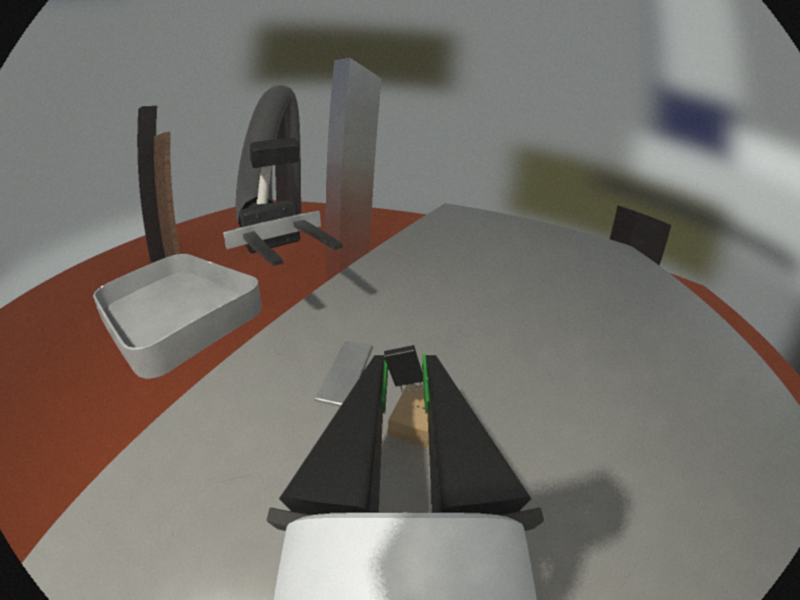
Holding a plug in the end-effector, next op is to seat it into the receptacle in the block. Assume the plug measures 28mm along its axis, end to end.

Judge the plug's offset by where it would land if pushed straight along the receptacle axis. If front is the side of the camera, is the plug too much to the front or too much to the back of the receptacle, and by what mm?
Too much to the front, 3.5 mm.

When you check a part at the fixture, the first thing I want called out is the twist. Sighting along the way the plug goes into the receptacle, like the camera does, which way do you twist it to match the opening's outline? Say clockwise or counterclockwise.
clockwise

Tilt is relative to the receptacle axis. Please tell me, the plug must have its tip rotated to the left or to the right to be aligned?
To the left.

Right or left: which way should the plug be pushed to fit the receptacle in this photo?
It should be pushed to the right.

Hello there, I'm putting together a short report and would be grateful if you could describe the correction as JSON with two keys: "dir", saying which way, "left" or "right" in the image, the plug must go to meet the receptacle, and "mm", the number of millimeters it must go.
{"dir": "right", "mm": 9.7}
